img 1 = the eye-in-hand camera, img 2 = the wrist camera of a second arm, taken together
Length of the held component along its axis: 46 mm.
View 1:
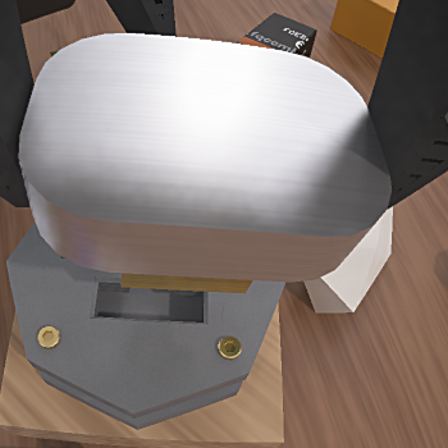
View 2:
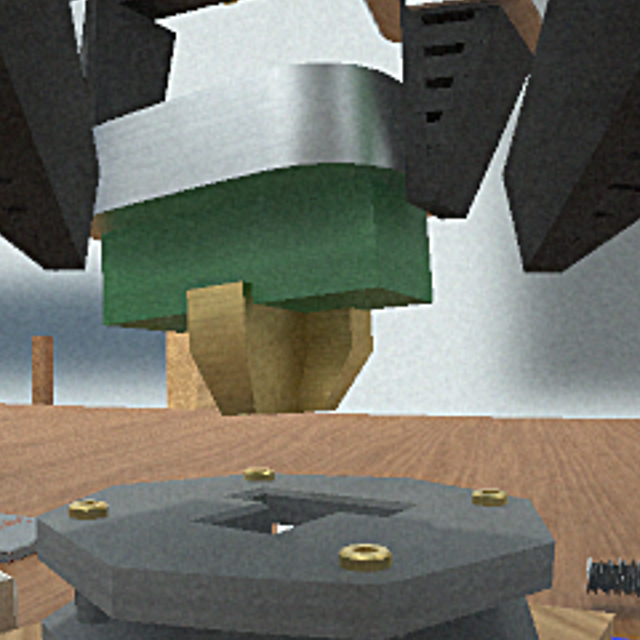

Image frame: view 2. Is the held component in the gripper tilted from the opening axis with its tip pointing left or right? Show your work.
Tip at [267, 414]
30 mm back along its center line: [258, 228]
If it were straight, that would be at [268, 224]
The difference has a component of 9.6 px left
At about 6.25 px/mm, that's 9.6 / 6.25 = 1.5 mm
Its top leans asin(1.5 / 30) = 3° that way, so its tip points right
Answer: Right

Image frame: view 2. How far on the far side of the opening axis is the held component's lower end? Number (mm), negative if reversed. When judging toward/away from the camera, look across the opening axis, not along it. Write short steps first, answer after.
View 2: tip at [267, 414], opening at [288, 510]
View 1: tip at [178, 257], opening at [152, 269]
Let g be the gap along the axis, d the offset away from view 2's camera, and s the offset to the right in view 2
s ≈ -3.3 mm
In view 2 it looks 15.1 mm out along the axis: 0.98 g + 0.2 d = 15.1
In view 1 it looks 2.8 mm out along the axis: 0.49 g - 0.76 d - 0.42 s = 2.8
Solving: g = 14.0 mm, d = 7.1 mm
Answer: +7.1

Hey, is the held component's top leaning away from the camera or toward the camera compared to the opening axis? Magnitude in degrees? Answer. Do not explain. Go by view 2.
Away, 5°

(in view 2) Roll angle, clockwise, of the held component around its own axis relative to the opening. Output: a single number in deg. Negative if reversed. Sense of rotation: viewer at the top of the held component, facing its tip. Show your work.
Across its tip, its midline runs from [226, 416] to [311, 411]
Matched to the opening, that would run from [227, 416] to [310, 412]
So it's rolled about 2° counterclockwise
Answer: -2
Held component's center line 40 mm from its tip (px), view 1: [208, 142]
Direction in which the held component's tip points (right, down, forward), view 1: [-0.12, 0.45, 0.89]
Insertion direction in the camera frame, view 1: [-0.04, 0.49, 0.87]
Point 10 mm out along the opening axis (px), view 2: [289, 444]
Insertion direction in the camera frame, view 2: [0.00, 1.00, 0.04]
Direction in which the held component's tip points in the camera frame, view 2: [0.05, 1.00, -0.05]
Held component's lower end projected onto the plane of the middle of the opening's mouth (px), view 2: [267, 501]
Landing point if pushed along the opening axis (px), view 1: [176, 284]

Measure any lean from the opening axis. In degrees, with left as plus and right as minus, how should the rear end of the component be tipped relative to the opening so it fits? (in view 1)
+5°

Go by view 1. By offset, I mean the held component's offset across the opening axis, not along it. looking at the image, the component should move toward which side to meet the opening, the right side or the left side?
the left side

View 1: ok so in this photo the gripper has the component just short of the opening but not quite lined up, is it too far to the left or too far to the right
too far to the right
